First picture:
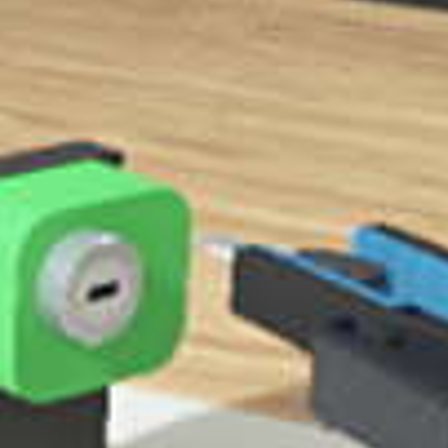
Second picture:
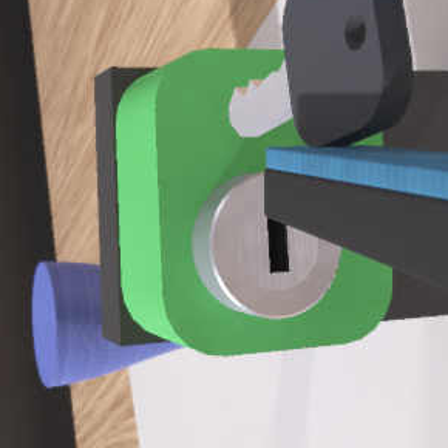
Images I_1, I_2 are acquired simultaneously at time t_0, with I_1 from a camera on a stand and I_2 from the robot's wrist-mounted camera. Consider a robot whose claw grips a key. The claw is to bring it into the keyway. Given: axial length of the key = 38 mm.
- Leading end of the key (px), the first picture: (207, 240)
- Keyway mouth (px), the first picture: (103, 291)
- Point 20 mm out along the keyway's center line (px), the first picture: (172, 318)
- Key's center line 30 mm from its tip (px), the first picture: (330, 276)
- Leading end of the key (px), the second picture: (237, 115)
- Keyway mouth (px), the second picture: (278, 244)
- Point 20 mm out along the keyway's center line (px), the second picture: (347, 248)
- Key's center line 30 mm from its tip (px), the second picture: (347, 45)
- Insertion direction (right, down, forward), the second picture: [-0.32, 0.13, 0.94]
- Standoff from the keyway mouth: 9.7 mm
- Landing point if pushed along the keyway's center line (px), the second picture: (211, 122)
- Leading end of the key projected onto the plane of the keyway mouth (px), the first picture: (173, 228)
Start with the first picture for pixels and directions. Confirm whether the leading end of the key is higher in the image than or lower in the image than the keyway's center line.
Higher
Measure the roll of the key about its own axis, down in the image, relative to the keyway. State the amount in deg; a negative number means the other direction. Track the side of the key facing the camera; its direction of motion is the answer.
0
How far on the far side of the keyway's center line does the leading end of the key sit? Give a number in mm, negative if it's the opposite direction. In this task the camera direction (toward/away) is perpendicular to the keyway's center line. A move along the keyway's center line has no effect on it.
12.5
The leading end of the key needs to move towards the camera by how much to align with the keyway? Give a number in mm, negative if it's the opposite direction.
12.5
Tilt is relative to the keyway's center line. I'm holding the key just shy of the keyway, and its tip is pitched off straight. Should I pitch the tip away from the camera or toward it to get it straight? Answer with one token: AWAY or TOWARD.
AWAY
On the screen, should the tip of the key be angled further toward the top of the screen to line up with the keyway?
Yes
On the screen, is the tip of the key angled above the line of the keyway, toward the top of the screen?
No
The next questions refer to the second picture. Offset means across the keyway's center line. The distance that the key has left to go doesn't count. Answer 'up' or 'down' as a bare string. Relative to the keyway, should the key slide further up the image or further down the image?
down
